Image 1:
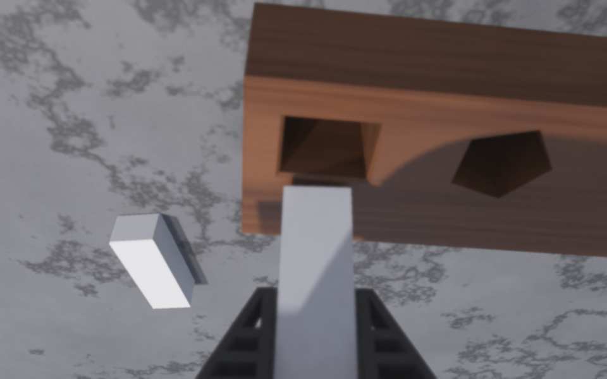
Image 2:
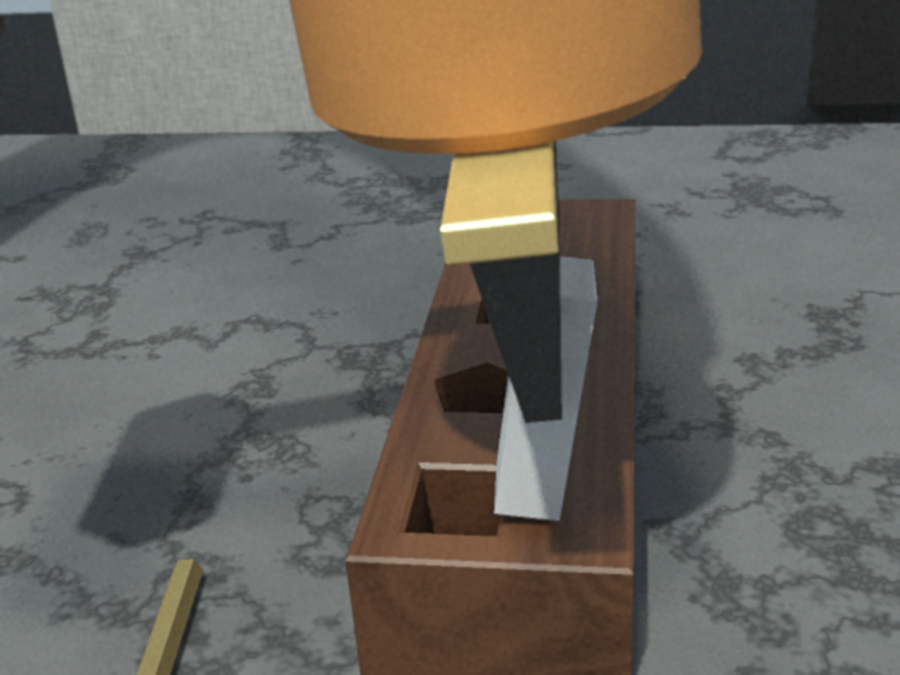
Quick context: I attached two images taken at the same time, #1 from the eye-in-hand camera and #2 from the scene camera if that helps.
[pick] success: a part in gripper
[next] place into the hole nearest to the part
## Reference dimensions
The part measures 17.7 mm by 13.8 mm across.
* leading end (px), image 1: (316, 199)
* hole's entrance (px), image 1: (328, 151)
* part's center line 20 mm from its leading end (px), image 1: (315, 266)
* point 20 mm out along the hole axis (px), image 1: (330, 212)
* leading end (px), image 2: (526, 492)
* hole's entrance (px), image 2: (457, 497)
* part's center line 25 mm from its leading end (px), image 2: (541, 397)
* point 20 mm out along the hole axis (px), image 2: (452, 422)
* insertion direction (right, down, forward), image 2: [0.06, 0.87, 0.48]
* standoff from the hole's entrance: 3 mm
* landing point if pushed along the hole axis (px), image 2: (527, 504)
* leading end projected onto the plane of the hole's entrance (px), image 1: (316, 191)
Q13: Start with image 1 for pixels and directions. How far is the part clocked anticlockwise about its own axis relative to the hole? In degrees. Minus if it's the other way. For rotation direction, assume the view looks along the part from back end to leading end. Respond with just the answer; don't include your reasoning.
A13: 5
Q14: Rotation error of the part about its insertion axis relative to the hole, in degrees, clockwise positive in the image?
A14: -5
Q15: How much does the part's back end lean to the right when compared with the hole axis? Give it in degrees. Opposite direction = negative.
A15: -1
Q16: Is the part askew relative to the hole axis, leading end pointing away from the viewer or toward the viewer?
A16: toward
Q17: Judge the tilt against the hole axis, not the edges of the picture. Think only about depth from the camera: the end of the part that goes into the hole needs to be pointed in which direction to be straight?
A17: Away from the camera
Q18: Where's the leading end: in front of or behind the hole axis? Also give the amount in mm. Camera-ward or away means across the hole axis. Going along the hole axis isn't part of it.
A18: 15 mm behind
